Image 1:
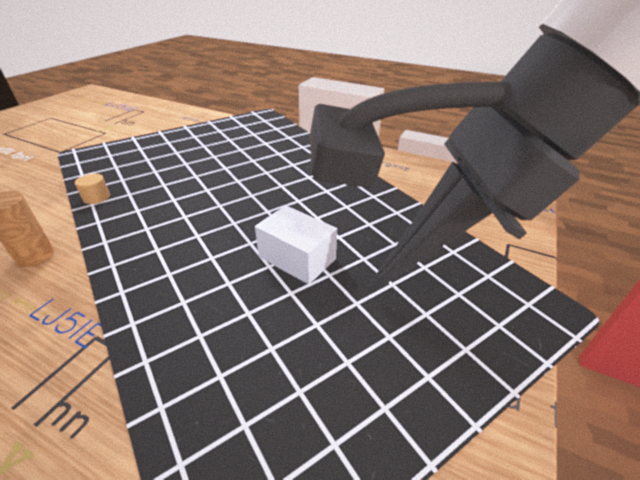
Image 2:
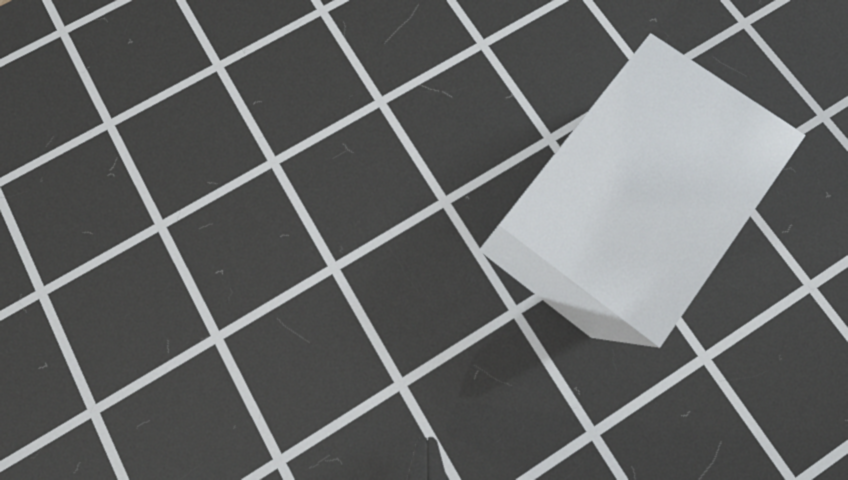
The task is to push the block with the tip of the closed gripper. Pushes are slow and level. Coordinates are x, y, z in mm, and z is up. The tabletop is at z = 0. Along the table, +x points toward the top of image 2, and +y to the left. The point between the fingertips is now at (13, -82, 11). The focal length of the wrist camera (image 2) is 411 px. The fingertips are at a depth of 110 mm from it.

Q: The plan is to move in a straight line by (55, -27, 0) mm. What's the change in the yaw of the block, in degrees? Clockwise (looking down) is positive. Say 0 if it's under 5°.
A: 8

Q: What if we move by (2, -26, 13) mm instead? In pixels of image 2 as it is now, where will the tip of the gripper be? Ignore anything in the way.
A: (535, 452)
